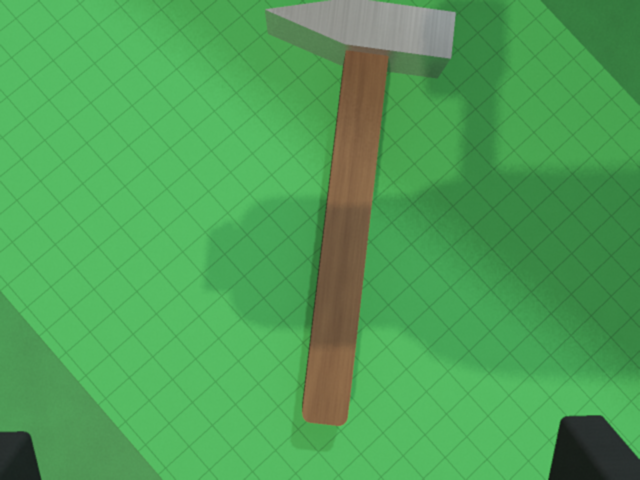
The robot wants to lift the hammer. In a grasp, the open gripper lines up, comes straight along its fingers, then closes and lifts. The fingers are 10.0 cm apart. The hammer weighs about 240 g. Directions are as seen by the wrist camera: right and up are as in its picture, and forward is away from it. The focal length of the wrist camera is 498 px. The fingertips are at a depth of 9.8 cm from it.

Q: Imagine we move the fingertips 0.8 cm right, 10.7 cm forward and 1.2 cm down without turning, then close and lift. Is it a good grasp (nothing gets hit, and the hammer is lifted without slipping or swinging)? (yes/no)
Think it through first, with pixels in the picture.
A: Open fingertips: [208, 380] and [450, 374]
Their height above the table: 1.5 cm
Way in: clear.
The fingers overlap it by 0.6 cm from their tips.
Width at the pads: 2.0 cm
Once gripped, the pads press on it about 10° from head-on.
Weight: about 240 g
Center of mass: [371, 58]
That's more twist than the pads can resist.
Answer: no

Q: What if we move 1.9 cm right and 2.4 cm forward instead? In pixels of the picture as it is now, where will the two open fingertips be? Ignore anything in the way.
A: [177, 427] and [582, 416]

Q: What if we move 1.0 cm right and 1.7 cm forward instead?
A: [128, 441] and [560, 428]

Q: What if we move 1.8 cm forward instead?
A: [86, 439] and [515, 426]

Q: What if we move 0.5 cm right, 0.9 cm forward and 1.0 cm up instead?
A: [88, 410] and [553, 398]

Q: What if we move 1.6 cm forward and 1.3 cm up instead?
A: [83, 382] and [518, 371]
